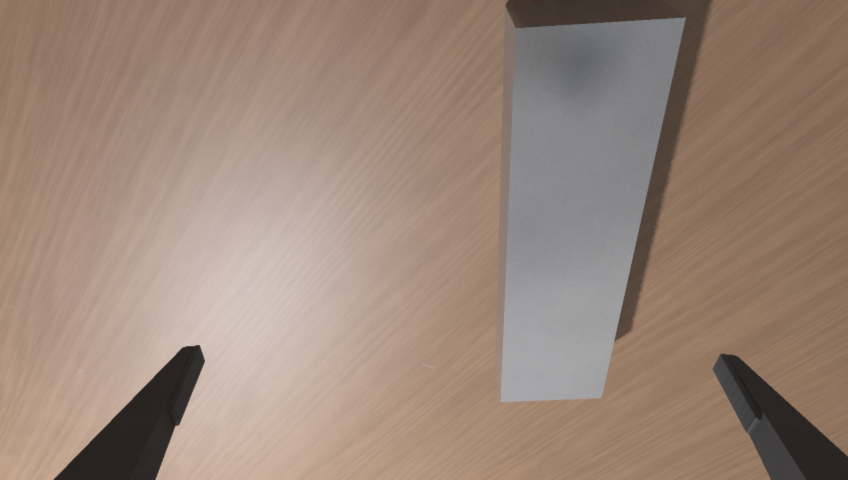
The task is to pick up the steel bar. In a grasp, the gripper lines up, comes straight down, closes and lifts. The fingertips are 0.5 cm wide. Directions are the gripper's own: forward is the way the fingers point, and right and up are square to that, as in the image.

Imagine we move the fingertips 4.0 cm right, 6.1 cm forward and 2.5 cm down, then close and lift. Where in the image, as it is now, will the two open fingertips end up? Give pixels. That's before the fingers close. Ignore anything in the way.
[410, 259] and [732, 265]

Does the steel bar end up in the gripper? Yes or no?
No
